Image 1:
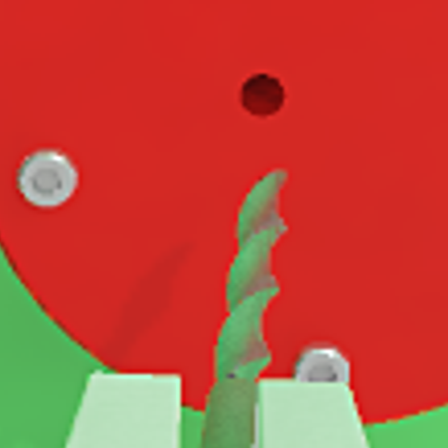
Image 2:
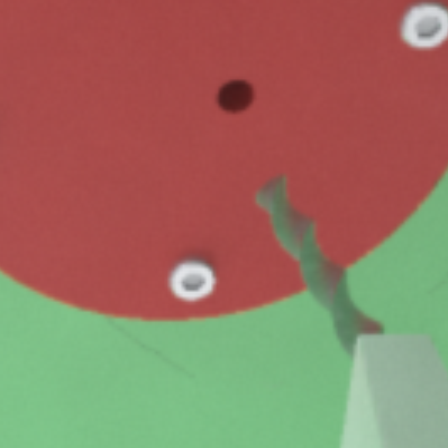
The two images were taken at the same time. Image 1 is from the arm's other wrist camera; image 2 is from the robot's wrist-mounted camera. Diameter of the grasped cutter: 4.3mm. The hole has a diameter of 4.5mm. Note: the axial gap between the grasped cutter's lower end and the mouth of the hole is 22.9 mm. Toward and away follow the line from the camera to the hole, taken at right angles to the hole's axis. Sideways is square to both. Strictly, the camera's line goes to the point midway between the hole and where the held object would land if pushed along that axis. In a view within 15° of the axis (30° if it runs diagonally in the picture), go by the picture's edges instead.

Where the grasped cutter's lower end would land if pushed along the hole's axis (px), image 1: x=262, y=95
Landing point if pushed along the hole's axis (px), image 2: x=235, y=96
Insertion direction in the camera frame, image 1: [0.02, -0.28, 0.96]
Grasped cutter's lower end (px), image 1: x=267, y=186
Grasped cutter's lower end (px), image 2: x=271, y=188
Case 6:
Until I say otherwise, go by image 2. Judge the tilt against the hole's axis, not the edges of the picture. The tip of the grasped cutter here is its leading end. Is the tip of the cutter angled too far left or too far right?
Too far left
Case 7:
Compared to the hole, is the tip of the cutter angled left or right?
Left.
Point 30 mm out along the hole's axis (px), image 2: x=283, y=220
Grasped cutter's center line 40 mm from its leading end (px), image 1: x=232, y=433
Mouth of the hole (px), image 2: x=235, y=96
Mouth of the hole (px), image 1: x=262, y=95
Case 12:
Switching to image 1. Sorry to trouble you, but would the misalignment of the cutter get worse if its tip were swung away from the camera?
No
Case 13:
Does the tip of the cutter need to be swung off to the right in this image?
No.
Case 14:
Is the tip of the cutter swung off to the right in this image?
Yes.
